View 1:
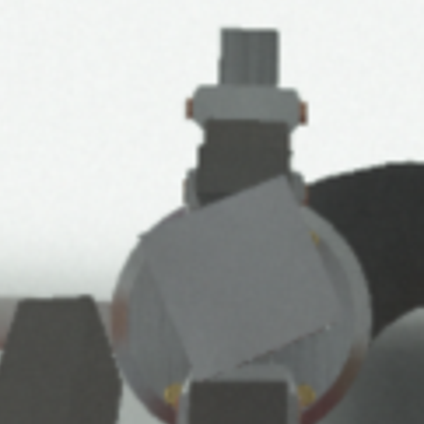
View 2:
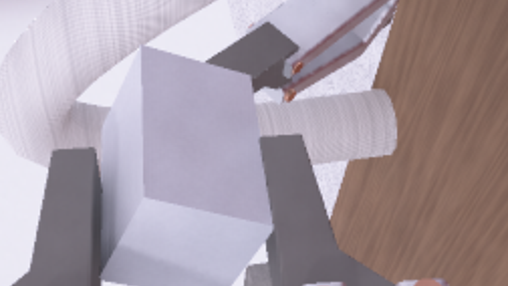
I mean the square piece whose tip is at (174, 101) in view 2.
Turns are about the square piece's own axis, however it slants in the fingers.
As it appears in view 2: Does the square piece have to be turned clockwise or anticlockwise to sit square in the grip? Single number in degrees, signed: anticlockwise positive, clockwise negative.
24
